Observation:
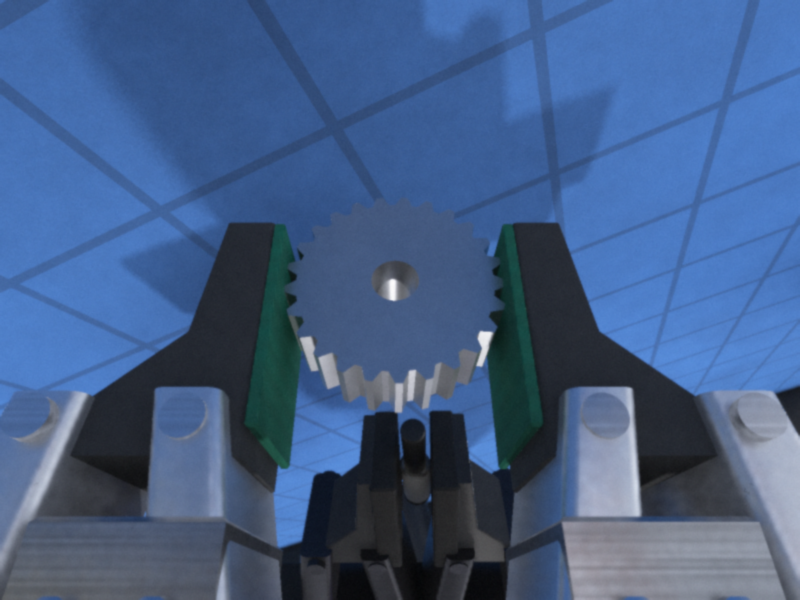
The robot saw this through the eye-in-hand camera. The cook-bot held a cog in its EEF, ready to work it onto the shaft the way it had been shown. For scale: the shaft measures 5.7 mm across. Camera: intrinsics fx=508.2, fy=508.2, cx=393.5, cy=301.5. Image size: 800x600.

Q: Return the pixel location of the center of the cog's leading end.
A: x=395, y=318
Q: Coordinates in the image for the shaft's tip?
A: x=412, y=430
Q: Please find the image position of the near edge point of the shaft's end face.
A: x=413, y=442
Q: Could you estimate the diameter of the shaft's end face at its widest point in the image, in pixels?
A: 26 px
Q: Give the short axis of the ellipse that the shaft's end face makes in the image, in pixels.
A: 25 px
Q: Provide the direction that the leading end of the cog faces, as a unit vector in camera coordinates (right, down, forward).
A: [0.00, 0.52, 0.86]
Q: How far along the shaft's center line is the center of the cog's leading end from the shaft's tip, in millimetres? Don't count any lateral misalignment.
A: 46.4 mm
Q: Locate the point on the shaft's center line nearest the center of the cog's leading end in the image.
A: x=404, y=318
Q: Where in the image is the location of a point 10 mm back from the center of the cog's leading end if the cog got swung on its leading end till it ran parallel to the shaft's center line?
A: x=390, y=276
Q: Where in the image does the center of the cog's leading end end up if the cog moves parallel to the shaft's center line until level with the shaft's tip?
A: x=406, y=430
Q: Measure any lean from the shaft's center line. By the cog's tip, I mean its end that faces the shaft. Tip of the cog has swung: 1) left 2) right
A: 1
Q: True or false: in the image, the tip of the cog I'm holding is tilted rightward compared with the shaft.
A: False
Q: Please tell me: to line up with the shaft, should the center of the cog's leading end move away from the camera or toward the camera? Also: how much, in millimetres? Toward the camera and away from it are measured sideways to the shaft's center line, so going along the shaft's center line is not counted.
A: Toward, 0.2 mm
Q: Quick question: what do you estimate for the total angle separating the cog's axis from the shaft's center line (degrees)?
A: 4 degrees
